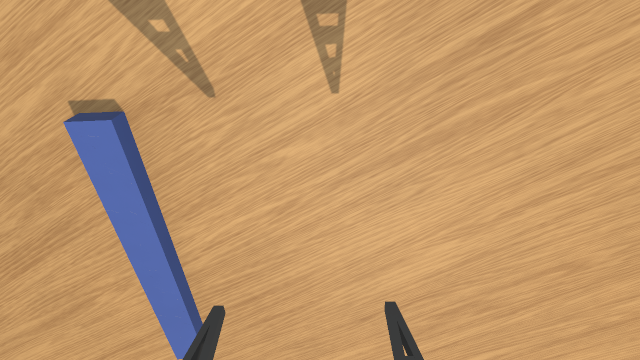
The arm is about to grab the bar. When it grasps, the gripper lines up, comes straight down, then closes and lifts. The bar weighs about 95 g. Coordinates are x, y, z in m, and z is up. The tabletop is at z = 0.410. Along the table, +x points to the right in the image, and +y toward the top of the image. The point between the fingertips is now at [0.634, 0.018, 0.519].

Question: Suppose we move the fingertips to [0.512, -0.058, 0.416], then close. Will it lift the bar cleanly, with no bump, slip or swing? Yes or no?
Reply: Yes
